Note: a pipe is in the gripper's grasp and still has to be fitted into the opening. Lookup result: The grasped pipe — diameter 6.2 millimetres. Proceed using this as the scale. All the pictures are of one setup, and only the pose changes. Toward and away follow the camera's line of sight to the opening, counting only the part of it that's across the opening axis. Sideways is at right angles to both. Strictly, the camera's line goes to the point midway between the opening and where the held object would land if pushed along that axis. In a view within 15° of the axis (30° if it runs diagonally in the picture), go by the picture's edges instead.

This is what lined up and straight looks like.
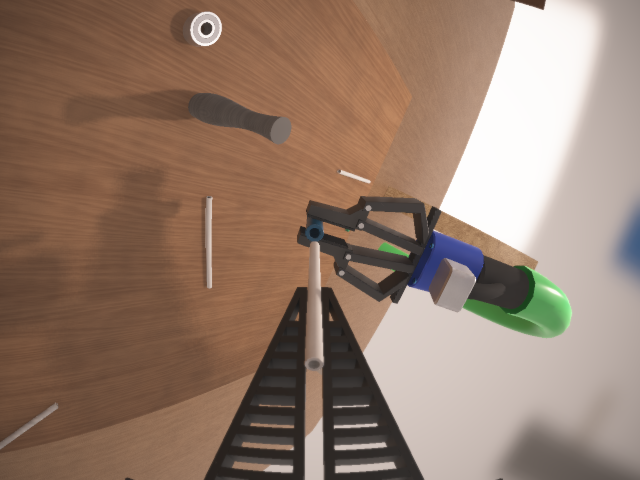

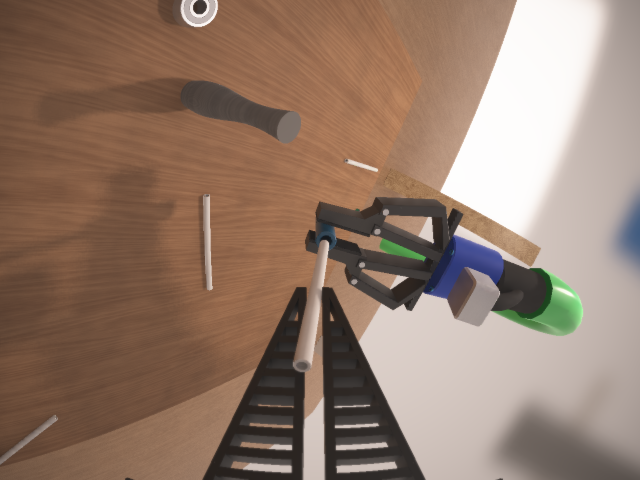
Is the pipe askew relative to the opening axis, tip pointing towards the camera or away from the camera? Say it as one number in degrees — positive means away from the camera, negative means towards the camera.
+3
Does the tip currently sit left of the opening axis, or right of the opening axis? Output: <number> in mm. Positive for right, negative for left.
-1
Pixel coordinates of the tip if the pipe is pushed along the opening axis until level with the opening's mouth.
(324, 243)
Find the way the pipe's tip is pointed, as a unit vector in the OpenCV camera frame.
[0.08, -0.34, 0.94]
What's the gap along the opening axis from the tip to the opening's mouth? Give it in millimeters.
1 mm

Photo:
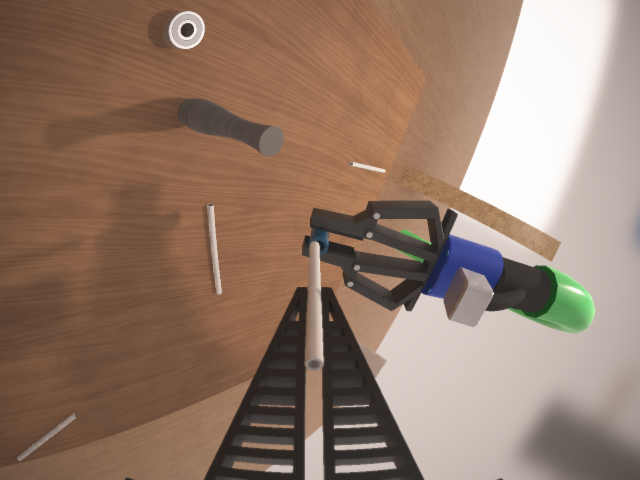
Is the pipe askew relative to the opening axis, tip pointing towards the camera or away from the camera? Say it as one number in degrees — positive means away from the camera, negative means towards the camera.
+4
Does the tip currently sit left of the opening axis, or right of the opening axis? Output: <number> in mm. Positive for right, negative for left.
-3
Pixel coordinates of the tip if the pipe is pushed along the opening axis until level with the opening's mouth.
(315, 240)
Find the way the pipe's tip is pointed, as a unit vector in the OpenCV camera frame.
[-0.01, -0.33, 0.94]
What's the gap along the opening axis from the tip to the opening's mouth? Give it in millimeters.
8 mm

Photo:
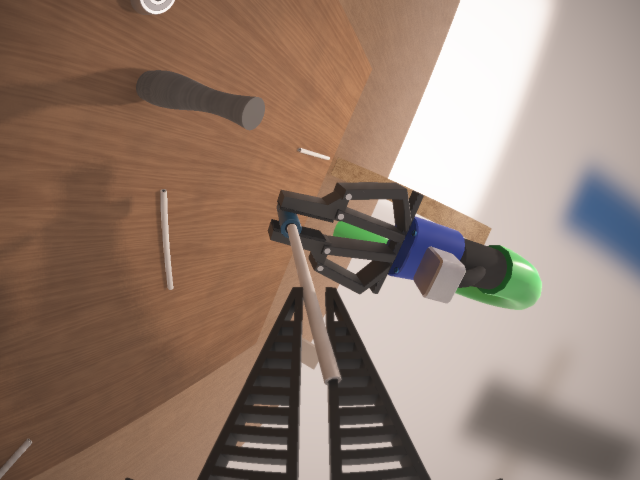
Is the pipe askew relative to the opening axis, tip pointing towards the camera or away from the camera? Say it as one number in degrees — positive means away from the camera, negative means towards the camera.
-7
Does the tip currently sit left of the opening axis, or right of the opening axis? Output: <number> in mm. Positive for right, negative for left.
+1
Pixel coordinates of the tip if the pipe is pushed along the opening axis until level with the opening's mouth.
(291, 226)
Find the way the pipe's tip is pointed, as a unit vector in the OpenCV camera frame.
[-0.20, -0.51, 0.84]
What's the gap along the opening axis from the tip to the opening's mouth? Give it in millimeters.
3 mm

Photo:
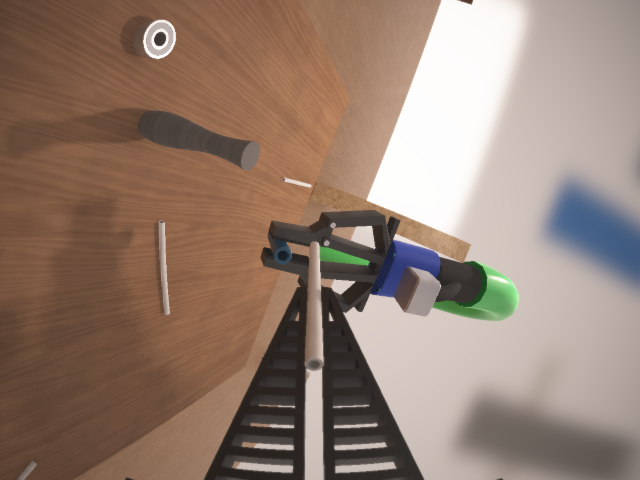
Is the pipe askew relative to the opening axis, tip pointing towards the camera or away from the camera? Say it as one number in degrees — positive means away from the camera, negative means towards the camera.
+7
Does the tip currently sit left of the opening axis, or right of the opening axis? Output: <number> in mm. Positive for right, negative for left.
+22
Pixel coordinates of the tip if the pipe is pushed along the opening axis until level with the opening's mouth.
(307, 235)
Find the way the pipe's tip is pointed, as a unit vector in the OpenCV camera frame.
[-0.01, -0.33, 0.94]
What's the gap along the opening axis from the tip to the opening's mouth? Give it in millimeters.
21 mm

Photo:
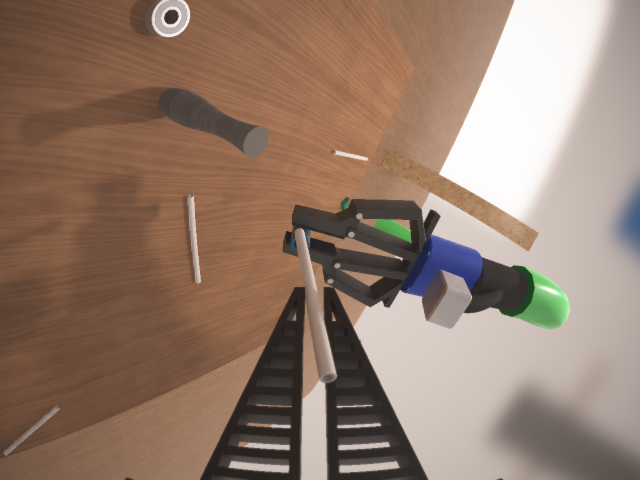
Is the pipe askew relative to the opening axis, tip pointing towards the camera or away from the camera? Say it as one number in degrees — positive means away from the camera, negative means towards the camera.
0
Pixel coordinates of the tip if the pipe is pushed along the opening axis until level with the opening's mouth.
(299, 228)
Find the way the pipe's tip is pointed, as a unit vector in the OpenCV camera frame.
[-0.14, -0.47, 0.87]
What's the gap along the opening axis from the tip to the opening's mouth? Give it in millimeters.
7 mm

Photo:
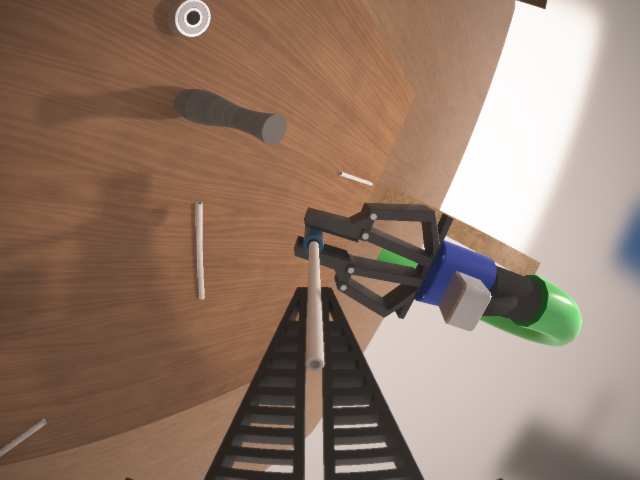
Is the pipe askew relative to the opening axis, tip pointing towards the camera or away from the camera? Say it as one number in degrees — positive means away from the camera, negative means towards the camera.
0
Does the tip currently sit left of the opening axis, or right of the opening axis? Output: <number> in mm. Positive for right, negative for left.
0
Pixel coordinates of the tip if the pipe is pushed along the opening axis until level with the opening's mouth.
(313, 245)
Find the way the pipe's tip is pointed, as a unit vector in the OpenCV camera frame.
[-0.02, -0.33, 0.94]
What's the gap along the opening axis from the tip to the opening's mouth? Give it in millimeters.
1 mm

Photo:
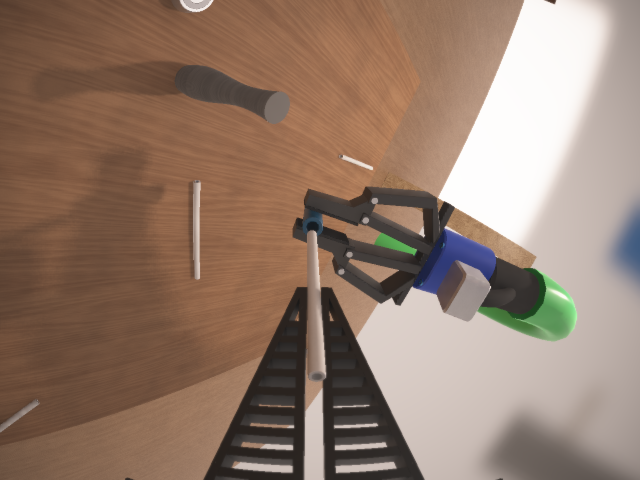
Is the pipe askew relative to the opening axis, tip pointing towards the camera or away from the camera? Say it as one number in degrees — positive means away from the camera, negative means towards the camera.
-4
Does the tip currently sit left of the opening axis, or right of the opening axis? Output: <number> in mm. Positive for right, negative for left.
0
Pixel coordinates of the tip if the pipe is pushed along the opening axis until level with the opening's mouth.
(311, 233)
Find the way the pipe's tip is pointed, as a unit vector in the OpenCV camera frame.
[-0.04, -0.44, 0.90]
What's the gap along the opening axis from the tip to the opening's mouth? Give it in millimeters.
2 mm
